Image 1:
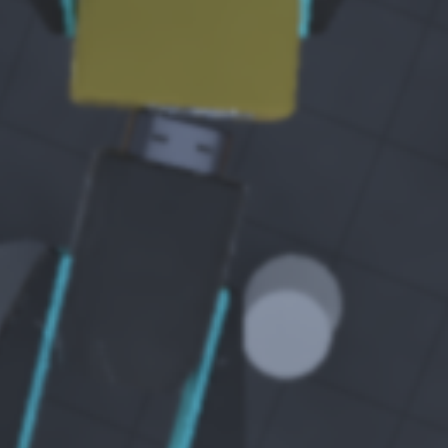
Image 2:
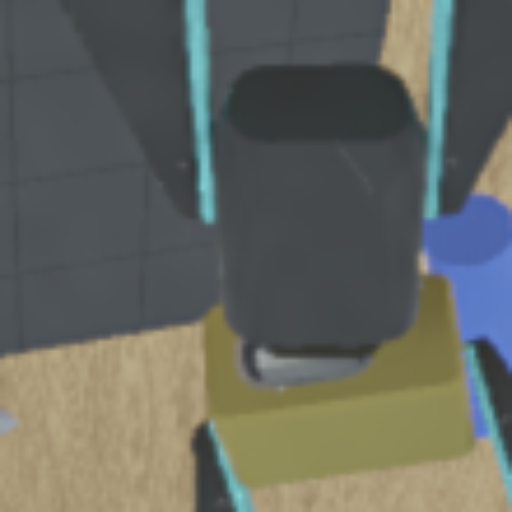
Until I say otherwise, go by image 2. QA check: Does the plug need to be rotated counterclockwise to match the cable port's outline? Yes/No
Yes
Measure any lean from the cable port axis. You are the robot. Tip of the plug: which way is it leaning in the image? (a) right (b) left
b
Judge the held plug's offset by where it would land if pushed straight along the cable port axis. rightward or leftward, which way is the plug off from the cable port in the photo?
rightward
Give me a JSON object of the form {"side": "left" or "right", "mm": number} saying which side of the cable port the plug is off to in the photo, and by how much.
{"side": "right", "mm": 2.1}
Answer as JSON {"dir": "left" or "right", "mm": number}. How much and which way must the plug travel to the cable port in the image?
{"dir": "left", "mm": 2.1}
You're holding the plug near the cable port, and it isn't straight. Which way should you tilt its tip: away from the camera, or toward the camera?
away
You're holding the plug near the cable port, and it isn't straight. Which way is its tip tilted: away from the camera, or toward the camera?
toward
